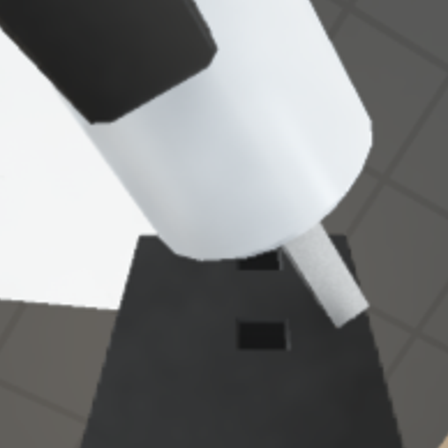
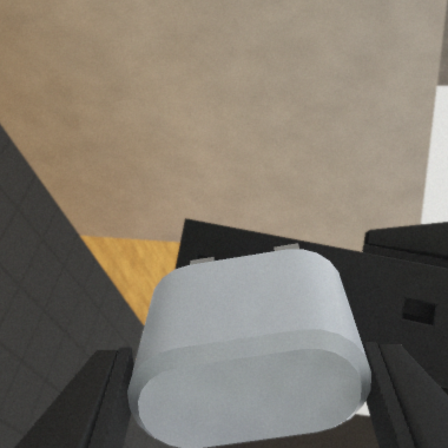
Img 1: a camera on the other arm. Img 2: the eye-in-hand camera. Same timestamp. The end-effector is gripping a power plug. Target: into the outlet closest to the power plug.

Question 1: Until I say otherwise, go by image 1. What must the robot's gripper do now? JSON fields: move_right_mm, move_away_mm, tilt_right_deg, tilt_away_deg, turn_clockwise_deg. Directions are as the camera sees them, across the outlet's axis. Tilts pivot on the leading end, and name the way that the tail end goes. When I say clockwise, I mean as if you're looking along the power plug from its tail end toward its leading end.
{"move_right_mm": -4.6, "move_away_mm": 0.0, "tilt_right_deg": 26, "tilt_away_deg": 22, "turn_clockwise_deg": 18}

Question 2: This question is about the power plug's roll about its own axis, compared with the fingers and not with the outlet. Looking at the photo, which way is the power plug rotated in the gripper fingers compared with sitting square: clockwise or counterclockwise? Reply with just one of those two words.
counterclockwise

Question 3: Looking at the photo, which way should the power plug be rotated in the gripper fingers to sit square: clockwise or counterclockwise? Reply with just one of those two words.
clockwise

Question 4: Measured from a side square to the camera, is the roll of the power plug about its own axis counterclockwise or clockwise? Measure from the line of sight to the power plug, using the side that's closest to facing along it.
Counterclockwise
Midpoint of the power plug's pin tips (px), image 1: (301, 253)
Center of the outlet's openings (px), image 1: (260, 292)
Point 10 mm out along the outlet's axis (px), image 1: (261, 210)
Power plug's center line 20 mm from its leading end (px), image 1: (221, 123)
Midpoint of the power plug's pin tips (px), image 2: (245, 257)
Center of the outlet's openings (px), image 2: (245, 274)
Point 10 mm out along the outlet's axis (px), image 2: (236, 275)
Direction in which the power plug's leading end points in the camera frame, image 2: [0.00, -0.34, 0.94]
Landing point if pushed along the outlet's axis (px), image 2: (249, 257)
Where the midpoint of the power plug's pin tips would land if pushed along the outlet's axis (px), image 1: (301, 293)

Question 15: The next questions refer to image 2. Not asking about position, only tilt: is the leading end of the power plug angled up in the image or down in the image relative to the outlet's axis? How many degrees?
Up, 30 deg
